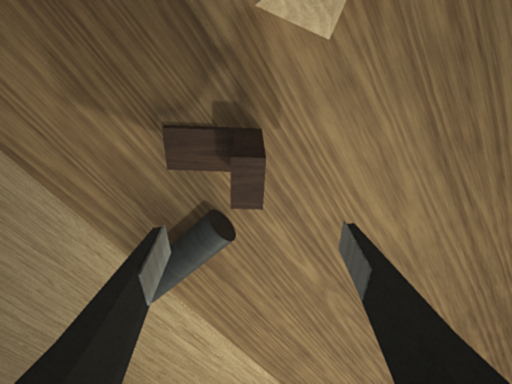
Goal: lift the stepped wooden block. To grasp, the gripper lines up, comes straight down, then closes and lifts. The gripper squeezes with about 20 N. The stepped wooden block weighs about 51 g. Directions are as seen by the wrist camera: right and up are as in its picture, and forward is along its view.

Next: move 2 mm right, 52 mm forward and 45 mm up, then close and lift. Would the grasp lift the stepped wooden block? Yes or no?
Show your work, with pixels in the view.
Open fingertips: [195, 162] and [319, 159]
Their height above the table: 52 mm
Way in: clear.
The fingers overlap it by 21 mm from their tips.
Width at the pads: 22 mm
Once gripped, the pads press on it head-on.
Weight: about 51 g
Center of mass: [234, 159], 14 mm horizontally from the middle of where it's gripped
The pads can hold that.
Answer: Yes

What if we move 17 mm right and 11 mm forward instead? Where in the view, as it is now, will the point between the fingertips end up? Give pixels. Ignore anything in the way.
[284, 233]

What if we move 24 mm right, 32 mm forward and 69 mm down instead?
[292, 337]
